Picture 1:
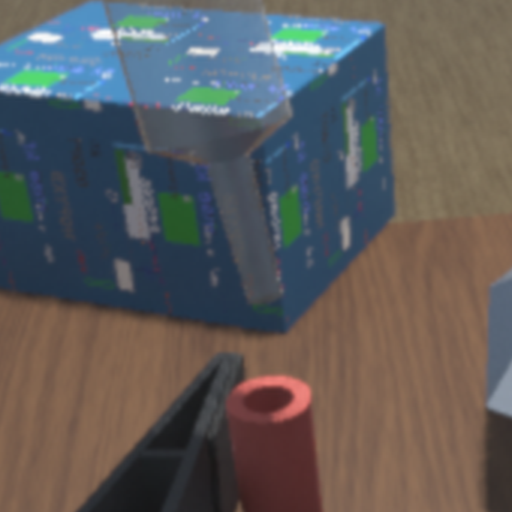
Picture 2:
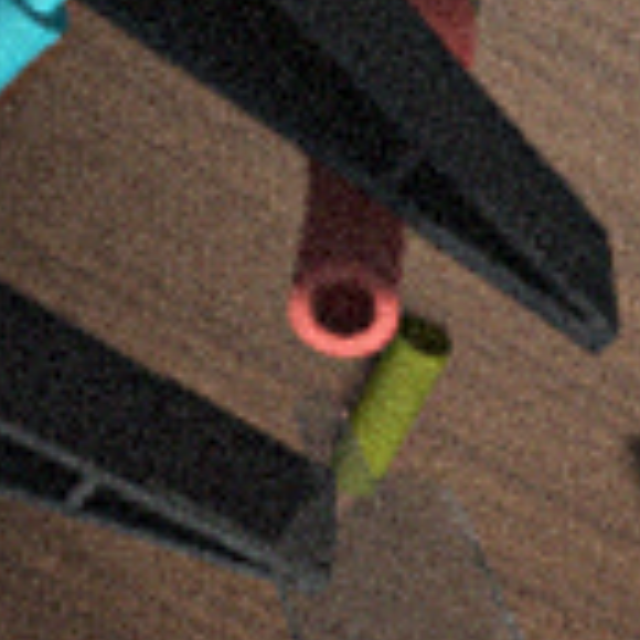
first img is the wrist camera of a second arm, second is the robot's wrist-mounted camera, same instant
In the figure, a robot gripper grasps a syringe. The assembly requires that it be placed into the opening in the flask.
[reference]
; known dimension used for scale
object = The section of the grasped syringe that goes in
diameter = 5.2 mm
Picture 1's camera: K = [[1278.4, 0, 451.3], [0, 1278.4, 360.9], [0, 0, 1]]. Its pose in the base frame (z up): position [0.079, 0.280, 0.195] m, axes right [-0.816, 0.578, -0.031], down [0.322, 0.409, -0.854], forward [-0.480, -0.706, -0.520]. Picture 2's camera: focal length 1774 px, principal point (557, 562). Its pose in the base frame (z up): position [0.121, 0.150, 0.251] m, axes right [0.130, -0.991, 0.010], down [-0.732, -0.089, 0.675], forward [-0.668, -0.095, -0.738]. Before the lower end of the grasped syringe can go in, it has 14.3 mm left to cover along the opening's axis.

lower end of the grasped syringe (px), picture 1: (266, 298)
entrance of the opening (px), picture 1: (268, 398)
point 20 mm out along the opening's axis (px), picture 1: (250, 254)
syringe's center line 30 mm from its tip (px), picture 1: (195, 43)
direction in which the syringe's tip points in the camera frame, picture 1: [0.23, 0.93, 0.28]
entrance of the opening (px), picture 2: (343, 310)
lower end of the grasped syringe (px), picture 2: (317, 408)
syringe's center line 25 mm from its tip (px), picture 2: (389, 596)
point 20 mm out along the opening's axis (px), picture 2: (325, 442)
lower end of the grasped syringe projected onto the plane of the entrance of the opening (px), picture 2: (330, 316)
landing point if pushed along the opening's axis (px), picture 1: (278, 400)
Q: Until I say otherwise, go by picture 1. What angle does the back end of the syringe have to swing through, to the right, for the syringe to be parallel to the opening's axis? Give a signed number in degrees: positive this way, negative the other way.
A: 8.5
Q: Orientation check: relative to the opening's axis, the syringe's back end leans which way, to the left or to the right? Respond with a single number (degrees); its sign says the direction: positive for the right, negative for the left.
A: -8.5
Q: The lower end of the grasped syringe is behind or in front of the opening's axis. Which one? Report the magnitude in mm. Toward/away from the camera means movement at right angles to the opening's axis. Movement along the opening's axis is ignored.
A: in front, 0.7 mm
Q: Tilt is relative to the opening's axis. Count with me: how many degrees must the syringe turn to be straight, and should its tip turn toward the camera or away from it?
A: 16.3 degrees, away from the camera.
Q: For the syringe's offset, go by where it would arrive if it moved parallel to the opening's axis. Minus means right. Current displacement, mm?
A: -1.2 mm
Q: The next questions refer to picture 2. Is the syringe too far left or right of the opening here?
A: left
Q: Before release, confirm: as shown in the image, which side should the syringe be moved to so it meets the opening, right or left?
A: Right
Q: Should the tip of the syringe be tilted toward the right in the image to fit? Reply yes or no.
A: yes
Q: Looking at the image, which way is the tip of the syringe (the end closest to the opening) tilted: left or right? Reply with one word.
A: left
